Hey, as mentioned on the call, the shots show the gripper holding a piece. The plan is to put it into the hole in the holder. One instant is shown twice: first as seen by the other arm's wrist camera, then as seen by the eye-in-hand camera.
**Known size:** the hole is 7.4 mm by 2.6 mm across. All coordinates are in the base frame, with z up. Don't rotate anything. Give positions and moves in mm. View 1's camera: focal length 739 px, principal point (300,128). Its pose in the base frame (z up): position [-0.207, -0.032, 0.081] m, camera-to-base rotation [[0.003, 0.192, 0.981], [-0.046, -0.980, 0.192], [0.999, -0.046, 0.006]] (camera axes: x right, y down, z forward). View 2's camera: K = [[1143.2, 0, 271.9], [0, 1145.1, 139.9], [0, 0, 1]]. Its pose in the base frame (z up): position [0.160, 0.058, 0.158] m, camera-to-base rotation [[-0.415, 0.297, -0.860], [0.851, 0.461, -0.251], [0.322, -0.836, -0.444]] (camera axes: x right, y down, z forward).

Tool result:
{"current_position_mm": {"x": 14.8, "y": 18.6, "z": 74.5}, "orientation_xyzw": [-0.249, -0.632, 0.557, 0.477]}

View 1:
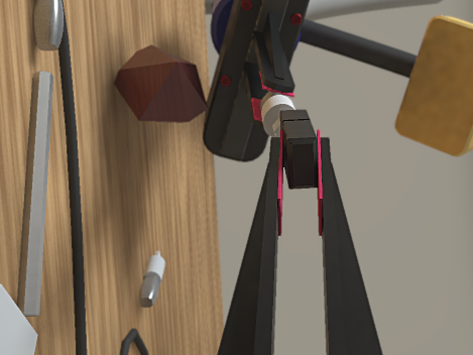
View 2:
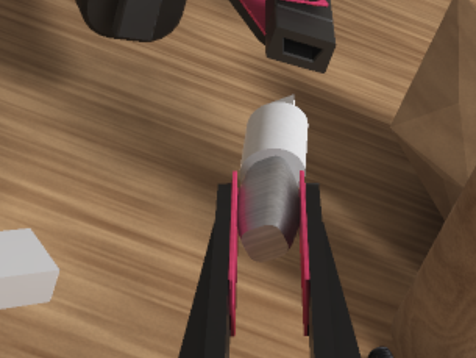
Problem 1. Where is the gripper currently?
{"x": 14.8, "y": 18.6, "z": 74.5}

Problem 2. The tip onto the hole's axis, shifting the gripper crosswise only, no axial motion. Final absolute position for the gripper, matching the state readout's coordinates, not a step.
{"x": 13.2, "y": 22.0, "z": 76.4}
